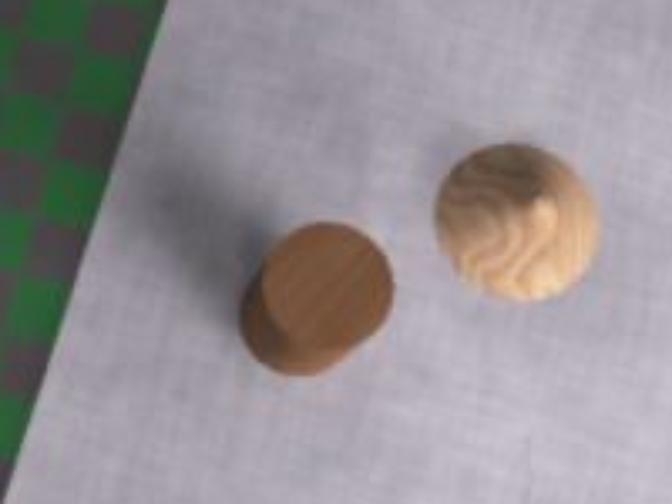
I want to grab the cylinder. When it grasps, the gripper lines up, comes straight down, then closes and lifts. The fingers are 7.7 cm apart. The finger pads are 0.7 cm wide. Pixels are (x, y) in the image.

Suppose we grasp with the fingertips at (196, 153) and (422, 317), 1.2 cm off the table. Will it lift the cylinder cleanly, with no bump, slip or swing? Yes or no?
No
